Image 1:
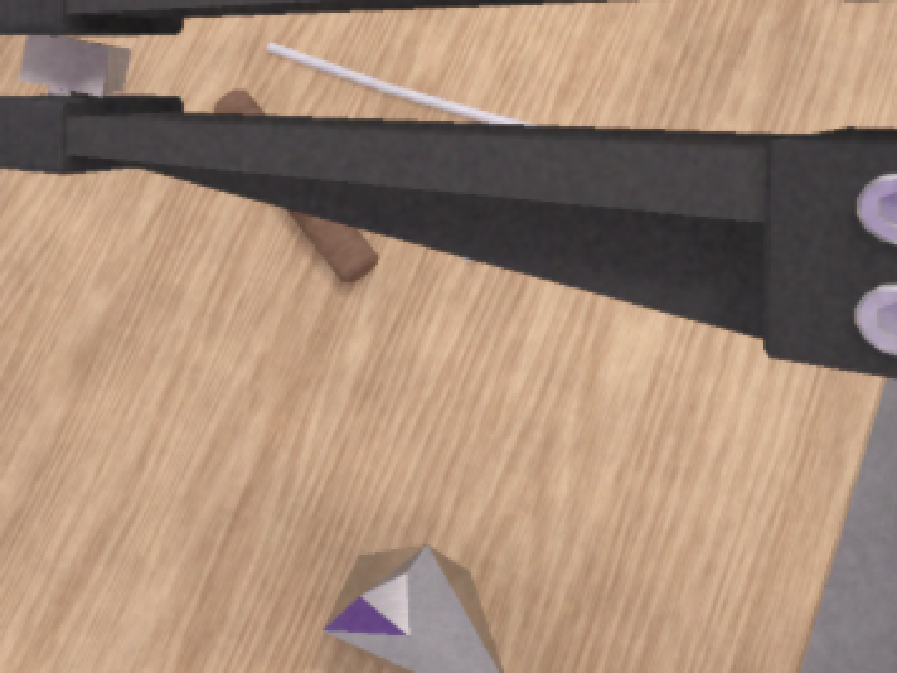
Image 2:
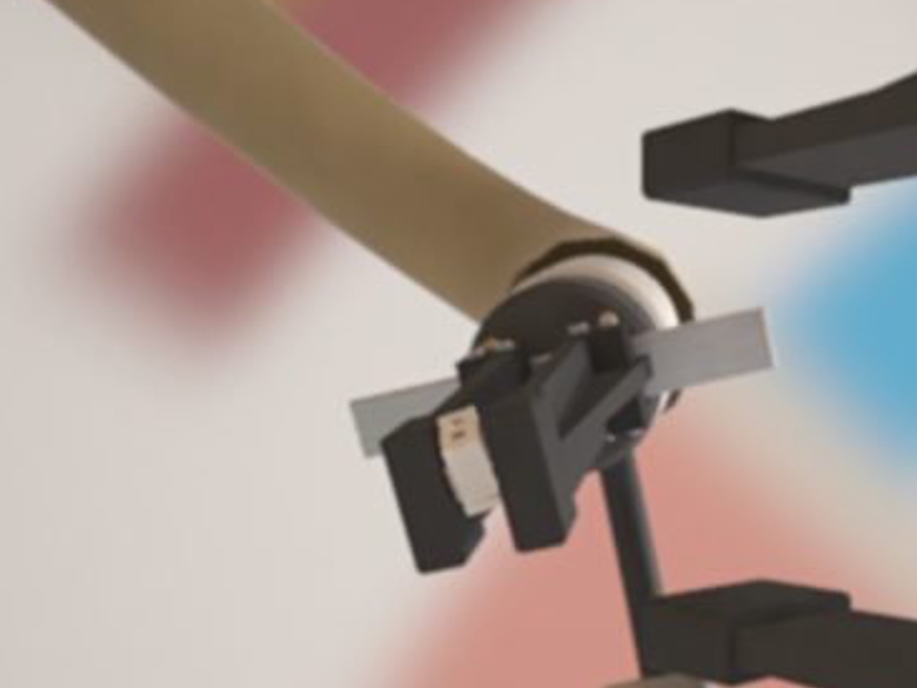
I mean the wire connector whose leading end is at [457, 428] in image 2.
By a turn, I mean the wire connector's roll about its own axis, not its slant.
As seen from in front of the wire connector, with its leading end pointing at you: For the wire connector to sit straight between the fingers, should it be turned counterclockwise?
no
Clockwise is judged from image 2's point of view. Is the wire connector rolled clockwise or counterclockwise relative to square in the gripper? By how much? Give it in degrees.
counterclockwise, 11°
